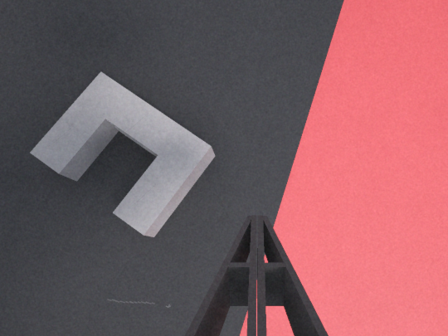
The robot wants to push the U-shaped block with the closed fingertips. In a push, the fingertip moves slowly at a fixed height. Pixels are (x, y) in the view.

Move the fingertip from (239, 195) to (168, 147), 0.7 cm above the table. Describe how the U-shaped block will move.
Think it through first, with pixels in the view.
In the view, it goes mostly left.
The center of mass is at (132, 148).
The push's line passes above the center of mass.
Pushing left, above the center of mass, turns it counterclockwise.
Answer: It slides, and turns counterclockwise by about 15° (seen from above).
